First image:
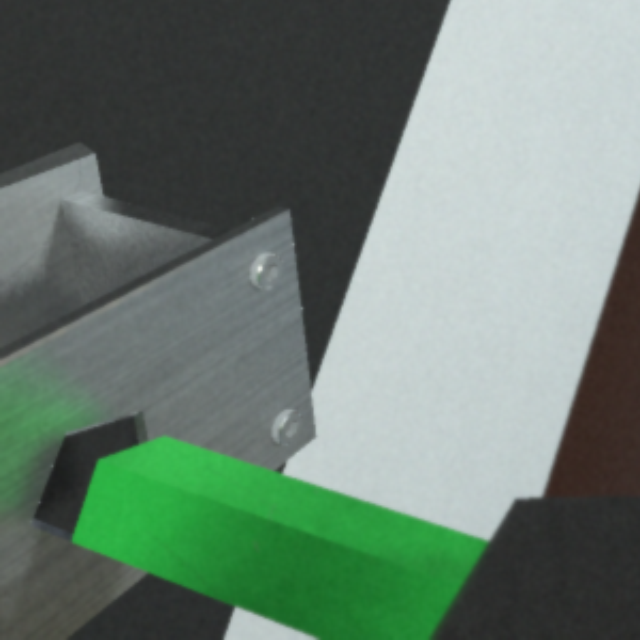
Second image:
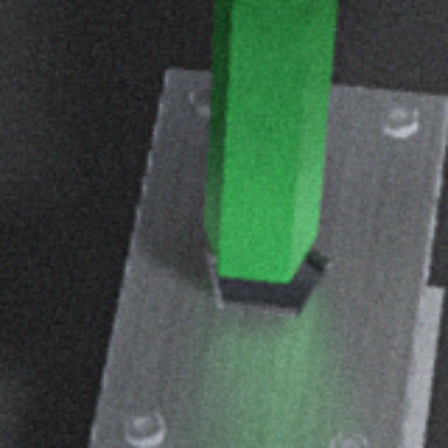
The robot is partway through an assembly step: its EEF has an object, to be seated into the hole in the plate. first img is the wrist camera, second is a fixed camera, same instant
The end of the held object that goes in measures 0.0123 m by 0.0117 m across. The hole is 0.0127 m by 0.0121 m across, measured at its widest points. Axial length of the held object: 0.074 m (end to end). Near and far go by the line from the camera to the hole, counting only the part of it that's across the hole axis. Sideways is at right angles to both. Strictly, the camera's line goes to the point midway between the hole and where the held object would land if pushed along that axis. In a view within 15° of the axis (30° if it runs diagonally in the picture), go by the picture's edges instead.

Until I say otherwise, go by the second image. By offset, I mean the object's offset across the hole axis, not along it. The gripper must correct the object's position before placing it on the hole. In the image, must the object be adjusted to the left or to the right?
To the right

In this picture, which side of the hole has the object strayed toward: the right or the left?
It has strayed toward the left.

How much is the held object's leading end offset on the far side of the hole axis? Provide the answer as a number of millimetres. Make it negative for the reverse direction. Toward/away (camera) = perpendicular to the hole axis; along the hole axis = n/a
0

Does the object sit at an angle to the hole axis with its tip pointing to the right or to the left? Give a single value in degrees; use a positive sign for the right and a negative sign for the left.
-2

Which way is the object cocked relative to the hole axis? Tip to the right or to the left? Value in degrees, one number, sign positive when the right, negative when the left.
-2
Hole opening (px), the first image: [99, 478]
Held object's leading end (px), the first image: [126, 497]
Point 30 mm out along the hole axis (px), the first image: [333, 571]
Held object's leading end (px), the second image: [258, 245]
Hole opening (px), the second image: [265, 270]
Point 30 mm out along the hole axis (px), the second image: [268, 74]
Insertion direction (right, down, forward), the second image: [0.00, 0.57, 0.82]
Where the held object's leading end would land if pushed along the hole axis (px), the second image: [258, 269]
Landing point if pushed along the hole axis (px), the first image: [99, 486]

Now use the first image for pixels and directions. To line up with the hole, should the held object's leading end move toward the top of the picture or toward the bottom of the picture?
Up

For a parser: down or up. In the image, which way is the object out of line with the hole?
down
